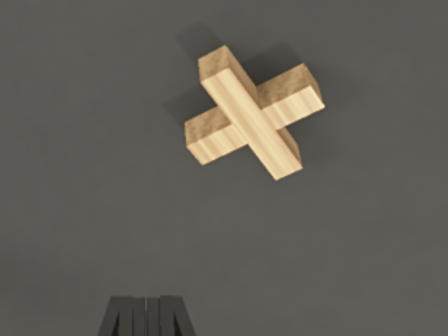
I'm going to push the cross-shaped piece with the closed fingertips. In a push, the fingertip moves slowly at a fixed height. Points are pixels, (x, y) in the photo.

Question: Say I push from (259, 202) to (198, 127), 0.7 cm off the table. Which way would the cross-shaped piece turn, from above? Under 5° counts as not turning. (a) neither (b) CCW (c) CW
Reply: c
